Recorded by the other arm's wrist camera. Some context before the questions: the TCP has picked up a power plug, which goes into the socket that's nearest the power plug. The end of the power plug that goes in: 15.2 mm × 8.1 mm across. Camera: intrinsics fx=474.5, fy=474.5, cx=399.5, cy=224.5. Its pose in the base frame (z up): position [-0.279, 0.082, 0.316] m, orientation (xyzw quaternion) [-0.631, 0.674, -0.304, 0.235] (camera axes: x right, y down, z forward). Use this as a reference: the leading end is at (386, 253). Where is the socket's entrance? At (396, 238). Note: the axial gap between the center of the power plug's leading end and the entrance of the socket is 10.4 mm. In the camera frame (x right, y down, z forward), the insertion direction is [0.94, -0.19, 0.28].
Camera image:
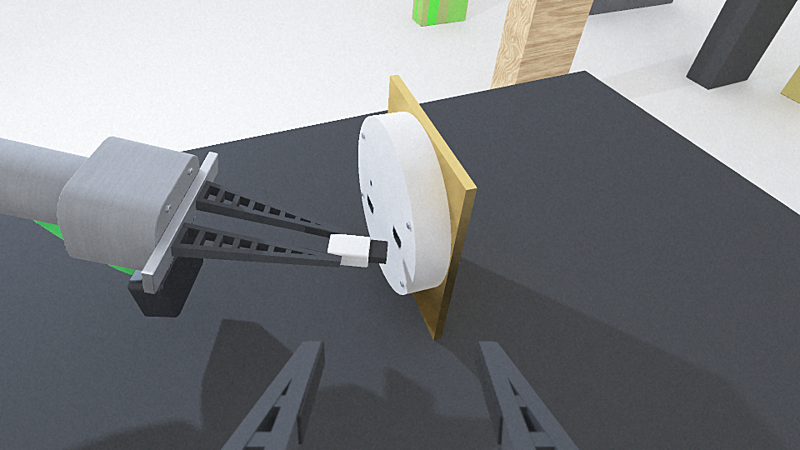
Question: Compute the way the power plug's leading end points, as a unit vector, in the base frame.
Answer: [-0.13, -0.99, -0.03]
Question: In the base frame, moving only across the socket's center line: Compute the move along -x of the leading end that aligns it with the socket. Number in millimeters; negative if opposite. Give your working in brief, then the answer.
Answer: Move down in the image ≈ -8.7 mm, along [-0.74, -0.19, -0.65]
Move farther from the camera ≈ 5.8 mm, along [0.63, 0.16, -0.76]
x: -8.7 × -0.74 + 5.8 × 0.63 = 10.1 mm
=> -10.1
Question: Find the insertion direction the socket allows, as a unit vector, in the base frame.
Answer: [0.24, -0.97, 0.00]
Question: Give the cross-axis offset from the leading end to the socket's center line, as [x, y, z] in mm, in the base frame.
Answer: [10.1, 2.5, 1.2]
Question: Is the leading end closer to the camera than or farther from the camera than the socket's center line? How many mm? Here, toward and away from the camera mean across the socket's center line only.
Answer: Hard to tell from this view: somewhere between 12.0 mm closer and 1.0 mm closer. I'd look again from closer, or from another side.
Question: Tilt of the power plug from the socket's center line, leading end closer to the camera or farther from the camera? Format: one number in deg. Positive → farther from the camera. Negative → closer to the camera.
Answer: -13
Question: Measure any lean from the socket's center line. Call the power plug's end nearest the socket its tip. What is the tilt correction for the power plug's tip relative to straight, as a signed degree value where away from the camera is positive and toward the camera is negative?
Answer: +13°
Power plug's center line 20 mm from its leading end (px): (356, 250)
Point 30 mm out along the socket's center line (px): (353, 247)
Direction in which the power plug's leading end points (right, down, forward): [0.99, 0.10, 0.04]
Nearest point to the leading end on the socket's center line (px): (382, 241)
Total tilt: 22°
